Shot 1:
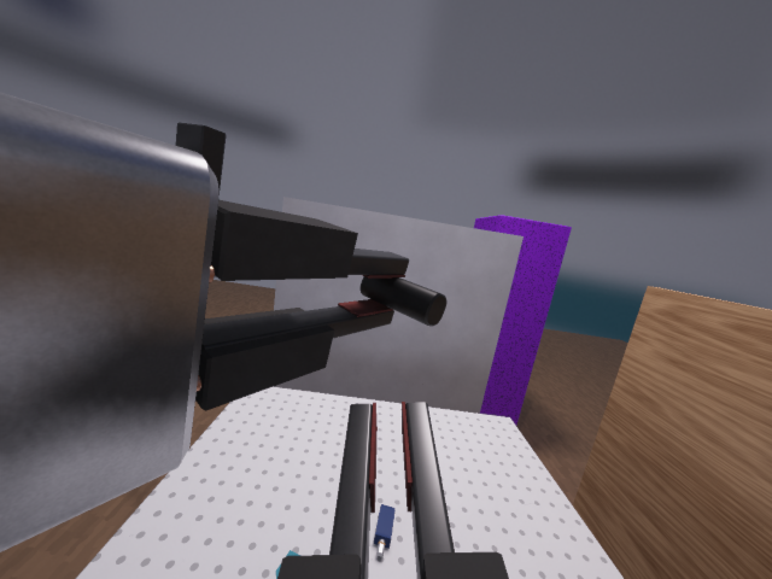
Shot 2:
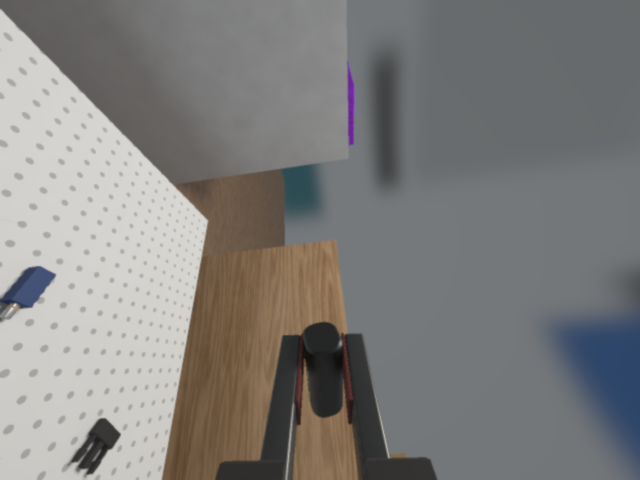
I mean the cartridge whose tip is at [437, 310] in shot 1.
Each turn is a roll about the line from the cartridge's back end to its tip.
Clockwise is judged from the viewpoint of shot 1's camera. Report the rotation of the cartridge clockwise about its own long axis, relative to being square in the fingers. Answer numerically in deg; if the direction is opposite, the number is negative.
+15
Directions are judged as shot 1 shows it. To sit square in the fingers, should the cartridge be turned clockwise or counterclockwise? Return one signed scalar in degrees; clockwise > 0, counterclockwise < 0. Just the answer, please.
-15
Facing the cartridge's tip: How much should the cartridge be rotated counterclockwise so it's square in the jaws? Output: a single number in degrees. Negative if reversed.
+15
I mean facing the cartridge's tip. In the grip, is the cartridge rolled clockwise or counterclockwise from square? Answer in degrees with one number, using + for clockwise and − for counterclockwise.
+15
